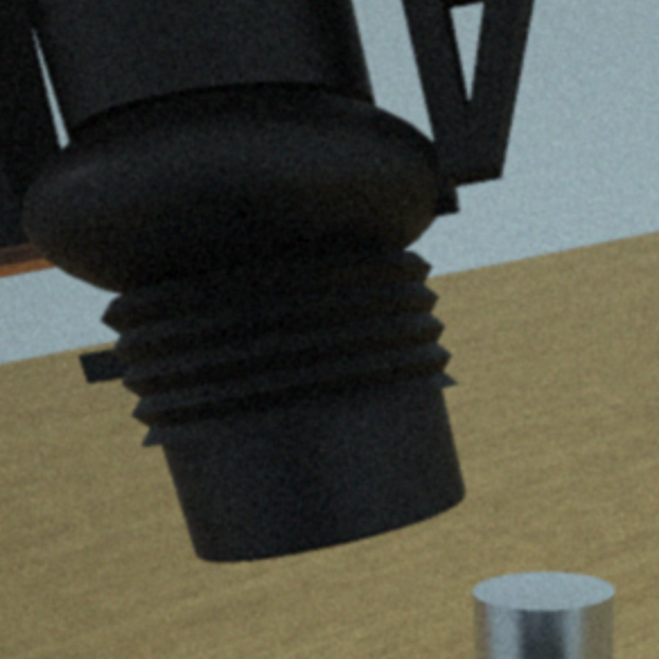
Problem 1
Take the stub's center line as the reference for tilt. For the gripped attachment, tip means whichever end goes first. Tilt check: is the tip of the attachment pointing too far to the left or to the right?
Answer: right
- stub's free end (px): [544, 589]
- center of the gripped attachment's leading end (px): [336, 524]
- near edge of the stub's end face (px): [552, 610]
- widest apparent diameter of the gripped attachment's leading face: 277 px
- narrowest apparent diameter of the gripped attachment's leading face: 39 px
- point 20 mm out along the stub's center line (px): [542, 319]
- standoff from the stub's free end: 5.1 mm
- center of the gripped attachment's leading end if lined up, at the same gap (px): [543, 524]
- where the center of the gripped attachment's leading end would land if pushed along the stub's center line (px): [340, 590]
